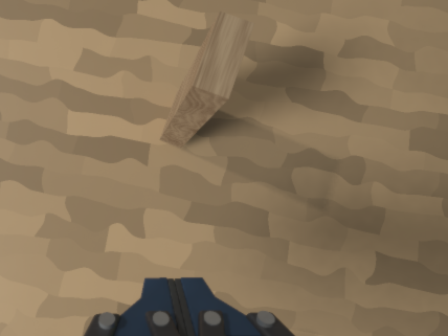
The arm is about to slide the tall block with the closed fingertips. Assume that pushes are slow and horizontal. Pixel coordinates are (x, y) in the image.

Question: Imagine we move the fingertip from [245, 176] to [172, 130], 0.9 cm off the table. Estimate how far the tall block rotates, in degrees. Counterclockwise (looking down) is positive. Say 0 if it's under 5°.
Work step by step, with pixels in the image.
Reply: In the image, it goes mostly left.
The center of mass is at [195, 95]. Projected to the push's height, it's at [181, 115].
The push's line passes below the center of mass.
Pushing left, below the center of mass, turns it clockwise.
Answer: -59
